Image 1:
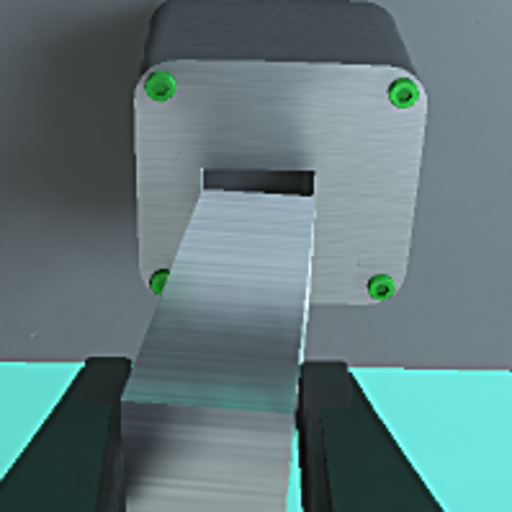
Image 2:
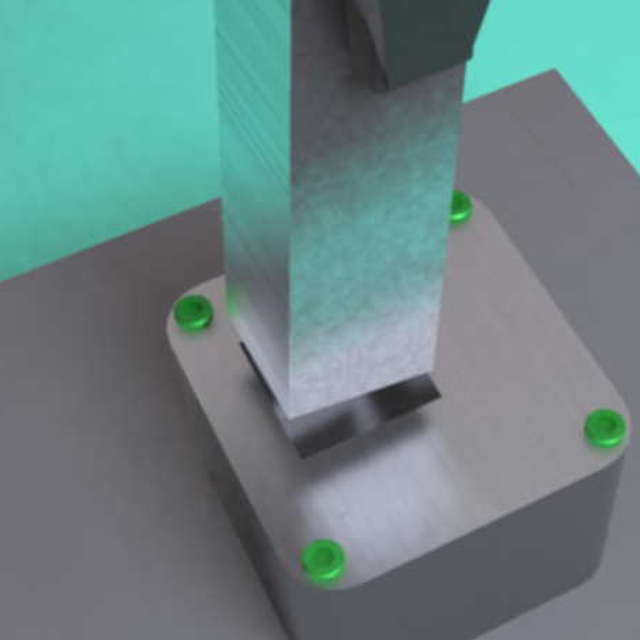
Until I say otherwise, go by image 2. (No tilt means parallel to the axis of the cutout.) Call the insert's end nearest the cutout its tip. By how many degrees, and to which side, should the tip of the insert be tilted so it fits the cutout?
6° to the right
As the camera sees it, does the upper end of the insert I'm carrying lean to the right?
Yes
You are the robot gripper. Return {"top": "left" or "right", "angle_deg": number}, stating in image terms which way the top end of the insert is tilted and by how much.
{"top": "right", "angle_deg": 6}
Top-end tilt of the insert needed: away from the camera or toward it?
The top end needs tilting 9° toward the camera.
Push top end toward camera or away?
toward
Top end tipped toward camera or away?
away
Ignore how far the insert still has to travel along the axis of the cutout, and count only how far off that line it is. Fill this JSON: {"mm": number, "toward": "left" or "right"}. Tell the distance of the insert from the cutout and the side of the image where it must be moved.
{"mm": 1.2, "toward": "right"}
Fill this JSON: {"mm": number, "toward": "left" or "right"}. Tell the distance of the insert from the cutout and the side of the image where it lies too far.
{"mm": 1.2, "toward": "left"}
